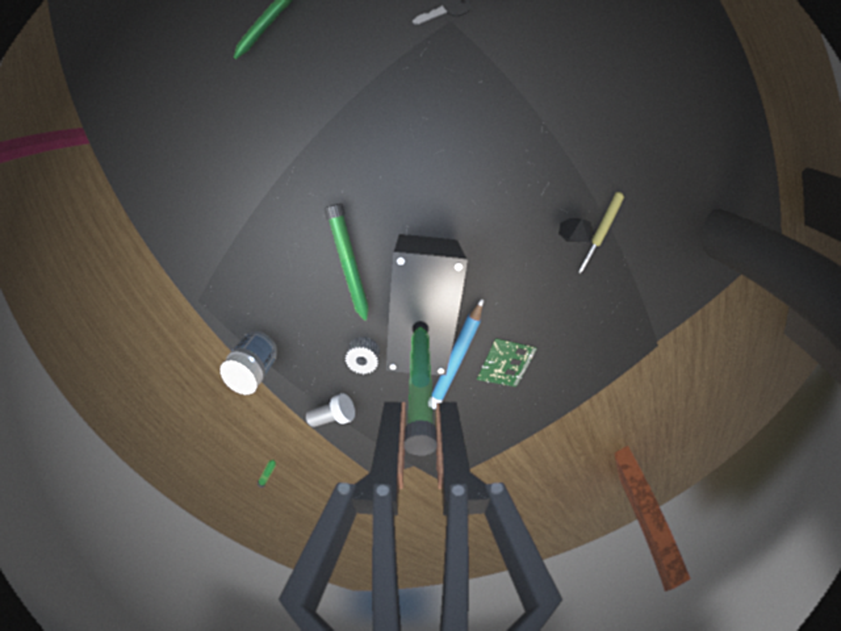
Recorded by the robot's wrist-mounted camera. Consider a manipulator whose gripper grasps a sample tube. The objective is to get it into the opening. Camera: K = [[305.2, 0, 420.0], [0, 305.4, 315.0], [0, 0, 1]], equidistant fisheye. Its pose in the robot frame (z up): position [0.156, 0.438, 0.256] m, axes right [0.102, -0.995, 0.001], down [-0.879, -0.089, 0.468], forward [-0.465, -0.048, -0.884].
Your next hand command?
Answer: It's lined up and straight, so guide it straight in.
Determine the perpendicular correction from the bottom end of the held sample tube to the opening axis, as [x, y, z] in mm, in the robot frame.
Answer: [0.0, 0.0, 0.0]
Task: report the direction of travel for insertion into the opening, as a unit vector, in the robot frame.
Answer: [0.00, 0.00, -1.00]
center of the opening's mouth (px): (420, 328)
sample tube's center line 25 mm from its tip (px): (420, 347)
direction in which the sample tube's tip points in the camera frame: [0.00, -0.47, 0.88]
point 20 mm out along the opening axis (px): (420, 343)
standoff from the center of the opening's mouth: 1.0 mm
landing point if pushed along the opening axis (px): (420, 328)
